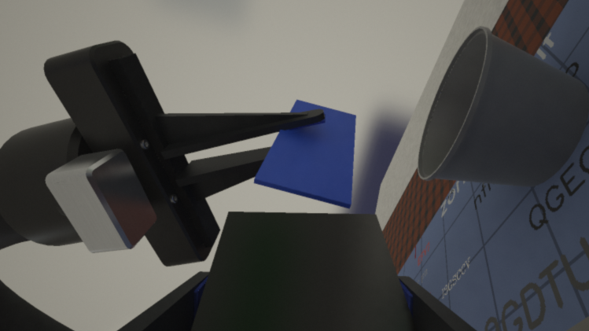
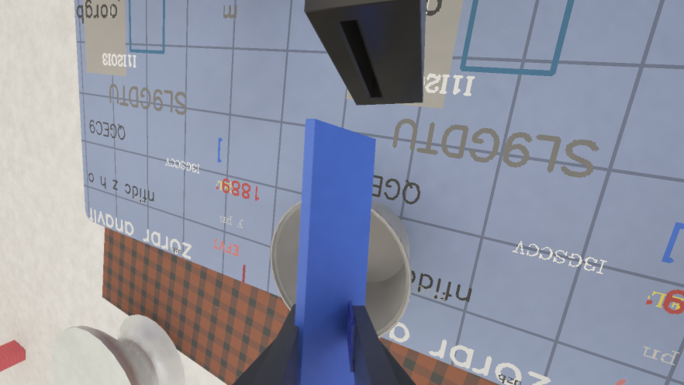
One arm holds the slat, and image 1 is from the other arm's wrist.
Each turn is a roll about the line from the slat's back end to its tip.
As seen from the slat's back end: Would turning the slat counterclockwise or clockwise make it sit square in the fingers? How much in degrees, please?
clockwise, 27 degrees
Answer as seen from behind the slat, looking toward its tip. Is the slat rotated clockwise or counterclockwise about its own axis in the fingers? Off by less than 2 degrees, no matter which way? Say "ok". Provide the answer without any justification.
counterclockwise
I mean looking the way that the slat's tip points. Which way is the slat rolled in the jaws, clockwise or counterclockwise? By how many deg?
counterclockwise, 27 degrees
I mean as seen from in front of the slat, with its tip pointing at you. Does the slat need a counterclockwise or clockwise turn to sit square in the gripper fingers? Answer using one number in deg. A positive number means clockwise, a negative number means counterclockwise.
-27
